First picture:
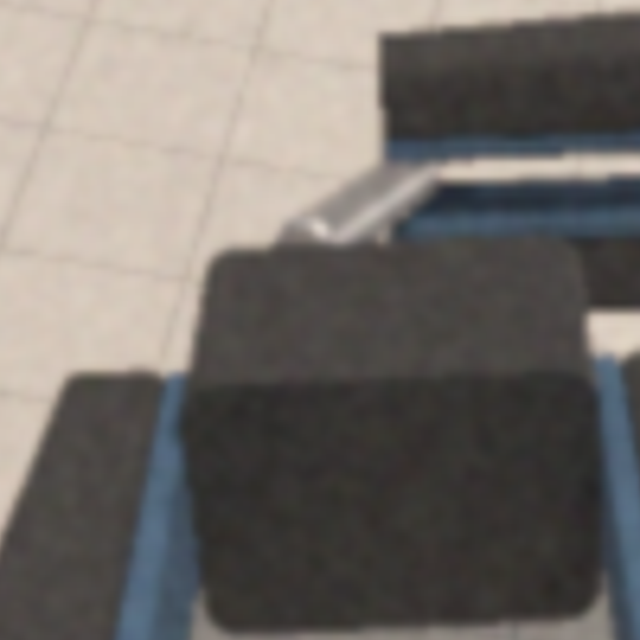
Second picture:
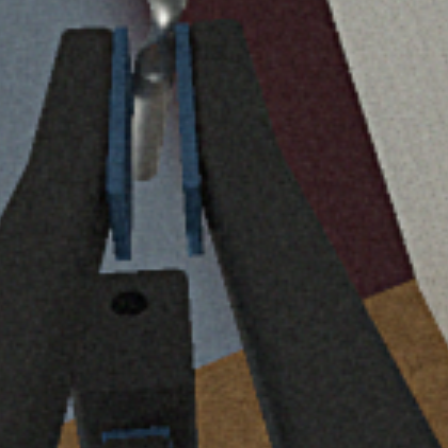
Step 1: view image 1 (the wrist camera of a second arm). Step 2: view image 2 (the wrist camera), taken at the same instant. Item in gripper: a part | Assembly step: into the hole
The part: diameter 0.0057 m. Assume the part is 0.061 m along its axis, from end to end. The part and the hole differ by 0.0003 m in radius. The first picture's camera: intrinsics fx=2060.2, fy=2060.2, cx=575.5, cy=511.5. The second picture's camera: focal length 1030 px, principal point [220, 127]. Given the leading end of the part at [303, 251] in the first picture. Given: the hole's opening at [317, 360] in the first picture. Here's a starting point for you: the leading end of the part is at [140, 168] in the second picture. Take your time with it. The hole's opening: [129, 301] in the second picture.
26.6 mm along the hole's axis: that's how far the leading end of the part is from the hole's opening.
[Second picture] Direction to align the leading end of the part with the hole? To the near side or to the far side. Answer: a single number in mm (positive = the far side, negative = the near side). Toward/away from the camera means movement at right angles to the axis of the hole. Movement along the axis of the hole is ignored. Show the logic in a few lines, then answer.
The second picture: leading end at [140, 168], hole at [129, 301]
The first picture: leading end at [303, 251], hole at [317, 360]
Let g be the gap along the axis, d the offset away from the second picture's camera, and s the offset to the right in the second picture
s ≈ 4.2 mm
In the second picture it looks 20.6 mm out along the axis: 0.72 g + 0.69 d - 0.01 s = 20.6
In the first picture it looks -1.9 mm across the axis (right is positive): -1.0 d + 0.06 s = -1.9
Solving: g = 26.6 mm, d = 2.2 mm
So: -2.2
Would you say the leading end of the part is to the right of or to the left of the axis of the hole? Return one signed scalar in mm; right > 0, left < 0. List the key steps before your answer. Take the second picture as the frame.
Leading end at [140, 168], hole at [129, 301]
Gap along the axis ≈ 26.6 mm
Pushed straight in, it lands at [152, 289]
Its miss has a component of 24.2 px right
Scale that way ≈ 5.8 px/mm
Offset = 24.2 / 5.8 = 4.2 mm
So: 4.2
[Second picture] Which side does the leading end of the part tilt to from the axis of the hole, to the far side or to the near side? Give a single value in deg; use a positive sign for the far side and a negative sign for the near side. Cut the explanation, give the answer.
21
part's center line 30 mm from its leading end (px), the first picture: [423, 165]
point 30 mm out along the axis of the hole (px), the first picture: [329, 191]
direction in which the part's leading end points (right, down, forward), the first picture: [-0.28, 0.39, -0.88]
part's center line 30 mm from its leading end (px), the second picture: [157, 49]
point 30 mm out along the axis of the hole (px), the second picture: [113, 162]
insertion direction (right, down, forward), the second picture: [0.03, 0.82, 0.57]
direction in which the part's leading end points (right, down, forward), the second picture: [-0.14, 0.58, 0.81]
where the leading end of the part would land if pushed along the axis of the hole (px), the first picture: [289, 408]
